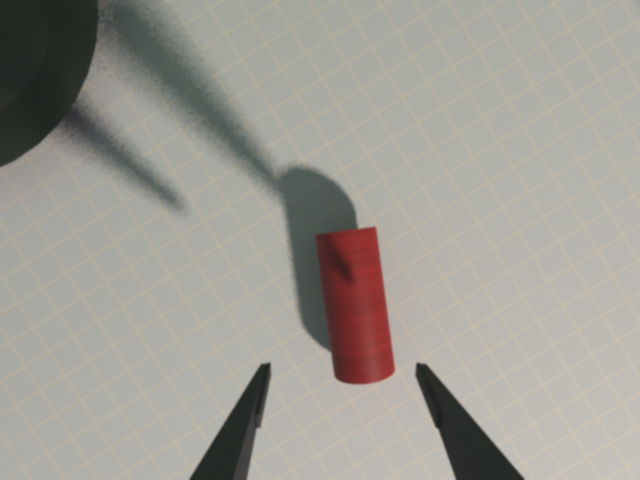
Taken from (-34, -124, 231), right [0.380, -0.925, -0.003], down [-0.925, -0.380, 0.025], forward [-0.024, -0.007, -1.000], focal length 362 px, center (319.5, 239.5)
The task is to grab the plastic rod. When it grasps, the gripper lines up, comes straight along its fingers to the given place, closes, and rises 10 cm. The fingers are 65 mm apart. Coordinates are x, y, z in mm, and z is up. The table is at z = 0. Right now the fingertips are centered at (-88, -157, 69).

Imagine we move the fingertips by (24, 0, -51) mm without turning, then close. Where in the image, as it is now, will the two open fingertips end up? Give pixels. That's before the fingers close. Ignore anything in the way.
(298, 298) and (408, 298)

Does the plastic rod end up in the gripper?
Yes
